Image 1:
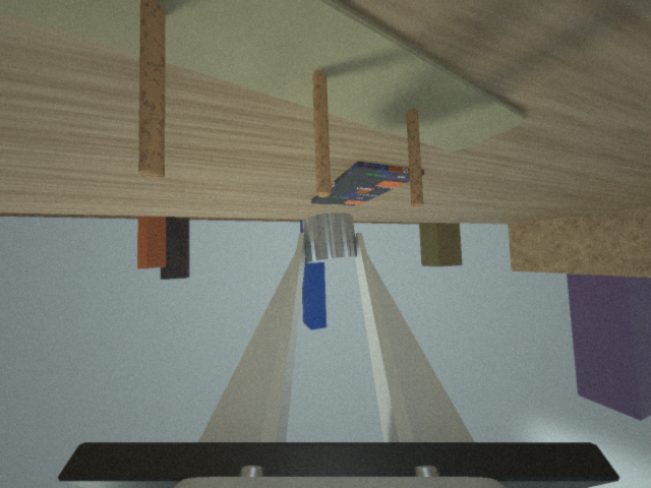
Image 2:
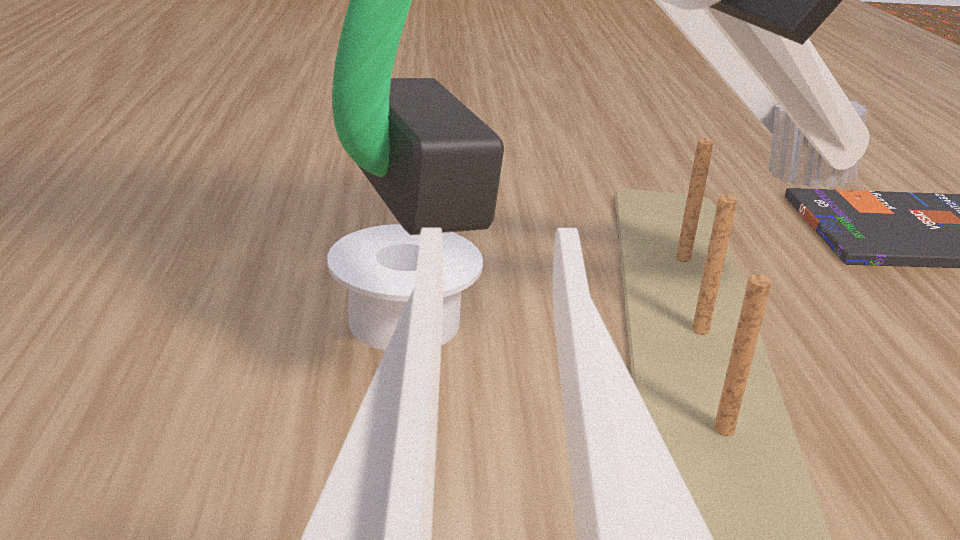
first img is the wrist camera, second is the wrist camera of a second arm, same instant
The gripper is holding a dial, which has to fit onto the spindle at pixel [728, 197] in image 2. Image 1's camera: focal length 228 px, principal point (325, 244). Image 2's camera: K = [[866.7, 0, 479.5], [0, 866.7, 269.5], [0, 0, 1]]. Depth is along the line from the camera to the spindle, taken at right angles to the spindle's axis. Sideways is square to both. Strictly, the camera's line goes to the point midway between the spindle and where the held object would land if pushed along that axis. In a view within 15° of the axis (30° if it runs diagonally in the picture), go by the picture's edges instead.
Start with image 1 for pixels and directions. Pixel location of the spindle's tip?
(323, 195)
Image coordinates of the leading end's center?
(327, 219)
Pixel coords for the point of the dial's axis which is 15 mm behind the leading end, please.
(330, 246)
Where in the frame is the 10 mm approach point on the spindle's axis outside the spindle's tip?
(324, 220)
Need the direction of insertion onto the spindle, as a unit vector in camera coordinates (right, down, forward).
[-0.04, -1.00, 0.05]
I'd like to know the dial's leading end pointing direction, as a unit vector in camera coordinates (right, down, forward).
[-0.11, -0.99, 0.13]
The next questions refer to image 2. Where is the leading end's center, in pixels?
(812, 173)
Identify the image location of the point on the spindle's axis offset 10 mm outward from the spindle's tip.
(734, 167)
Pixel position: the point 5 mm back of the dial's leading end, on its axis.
(814, 158)
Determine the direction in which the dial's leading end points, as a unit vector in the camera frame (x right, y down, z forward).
[0.04, 0.90, 0.44]
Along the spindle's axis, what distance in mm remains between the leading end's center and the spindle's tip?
4 mm
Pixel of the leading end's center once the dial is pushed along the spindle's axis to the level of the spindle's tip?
(809, 184)
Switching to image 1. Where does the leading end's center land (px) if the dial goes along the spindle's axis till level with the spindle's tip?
(327, 212)
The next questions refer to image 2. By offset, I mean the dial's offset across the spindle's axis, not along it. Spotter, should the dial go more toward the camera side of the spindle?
Yes
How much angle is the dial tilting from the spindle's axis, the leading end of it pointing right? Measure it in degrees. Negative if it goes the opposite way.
+6
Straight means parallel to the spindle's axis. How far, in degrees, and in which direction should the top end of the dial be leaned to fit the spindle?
6° to the right
